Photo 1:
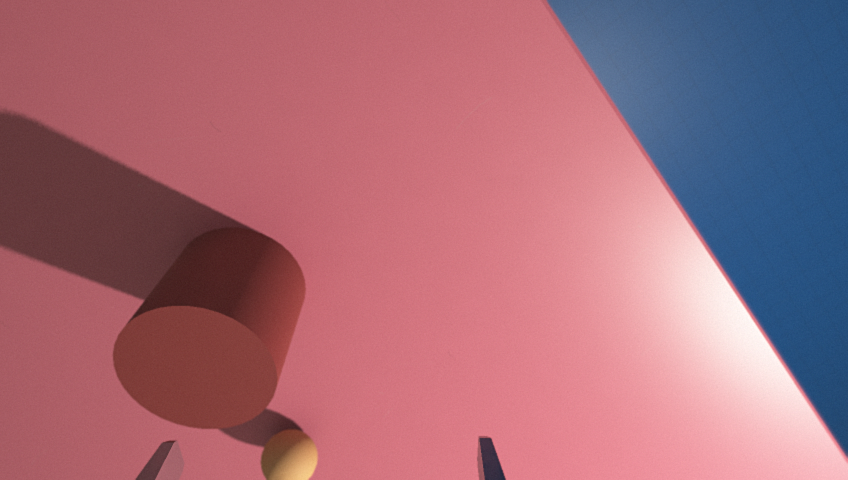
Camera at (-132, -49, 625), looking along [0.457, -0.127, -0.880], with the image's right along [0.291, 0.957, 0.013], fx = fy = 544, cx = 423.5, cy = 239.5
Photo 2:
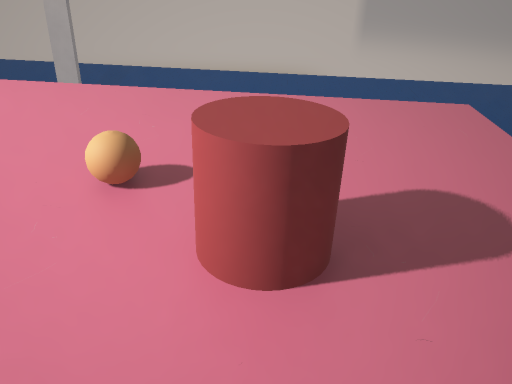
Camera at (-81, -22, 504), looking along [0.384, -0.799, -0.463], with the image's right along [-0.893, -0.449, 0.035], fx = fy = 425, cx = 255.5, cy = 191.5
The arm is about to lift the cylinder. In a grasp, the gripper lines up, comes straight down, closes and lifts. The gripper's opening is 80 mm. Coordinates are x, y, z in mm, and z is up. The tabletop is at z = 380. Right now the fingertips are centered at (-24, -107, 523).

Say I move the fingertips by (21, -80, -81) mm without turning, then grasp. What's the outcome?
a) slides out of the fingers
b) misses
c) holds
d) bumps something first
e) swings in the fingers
c

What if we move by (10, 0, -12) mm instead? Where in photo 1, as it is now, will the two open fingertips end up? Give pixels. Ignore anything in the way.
(213, 441) and (482, 437)

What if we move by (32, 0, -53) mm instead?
(275, 392) and (484, 390)
